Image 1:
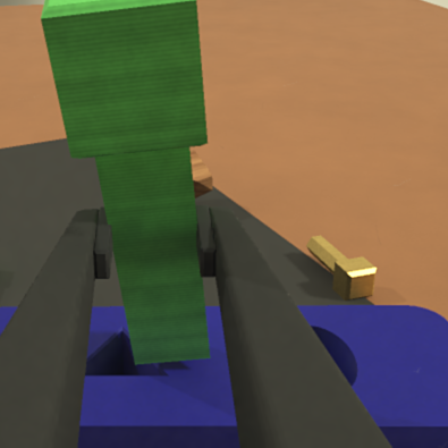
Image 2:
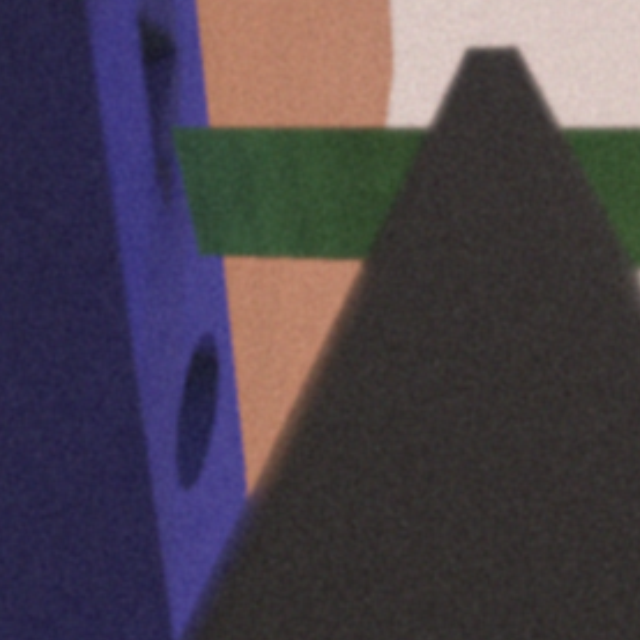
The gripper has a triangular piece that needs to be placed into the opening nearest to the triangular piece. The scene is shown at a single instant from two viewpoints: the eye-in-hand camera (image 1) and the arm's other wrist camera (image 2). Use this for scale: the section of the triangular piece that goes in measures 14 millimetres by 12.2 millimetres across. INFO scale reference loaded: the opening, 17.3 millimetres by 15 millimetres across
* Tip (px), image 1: [171, 344]
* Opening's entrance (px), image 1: [119, 358]
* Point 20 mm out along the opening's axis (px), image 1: [115, 267]
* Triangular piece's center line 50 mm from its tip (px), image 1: [140, 125]
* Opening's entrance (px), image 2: [160, 80]
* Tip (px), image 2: [203, 174]
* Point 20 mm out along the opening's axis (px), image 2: [363, 76]
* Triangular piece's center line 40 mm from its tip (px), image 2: [596, 179]
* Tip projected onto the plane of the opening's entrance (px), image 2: [170, 175]
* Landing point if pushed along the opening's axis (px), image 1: [171, 359]
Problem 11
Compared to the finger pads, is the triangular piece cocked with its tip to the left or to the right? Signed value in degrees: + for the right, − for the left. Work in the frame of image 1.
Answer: 5
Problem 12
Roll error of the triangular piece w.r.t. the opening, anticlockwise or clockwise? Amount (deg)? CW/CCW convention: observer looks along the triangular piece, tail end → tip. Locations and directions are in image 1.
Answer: Anticlockwise, 1°
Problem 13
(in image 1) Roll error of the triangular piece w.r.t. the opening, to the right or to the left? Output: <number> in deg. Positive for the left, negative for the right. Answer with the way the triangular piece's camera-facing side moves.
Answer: -1
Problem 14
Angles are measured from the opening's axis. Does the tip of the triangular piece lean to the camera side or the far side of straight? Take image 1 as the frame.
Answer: It leans to the far side, by 15°.
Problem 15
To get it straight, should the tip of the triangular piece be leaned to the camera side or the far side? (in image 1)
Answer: Lean it 15° to the camera side.
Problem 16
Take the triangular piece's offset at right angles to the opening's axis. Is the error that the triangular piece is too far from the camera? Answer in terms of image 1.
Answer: No
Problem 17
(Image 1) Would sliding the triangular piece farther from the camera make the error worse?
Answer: No
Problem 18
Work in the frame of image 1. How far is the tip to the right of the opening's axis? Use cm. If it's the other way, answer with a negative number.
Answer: 1.00
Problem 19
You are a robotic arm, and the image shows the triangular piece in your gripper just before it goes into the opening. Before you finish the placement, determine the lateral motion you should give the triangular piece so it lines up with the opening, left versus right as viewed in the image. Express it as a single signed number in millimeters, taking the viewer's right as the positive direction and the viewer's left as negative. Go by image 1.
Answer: -10.0 mm
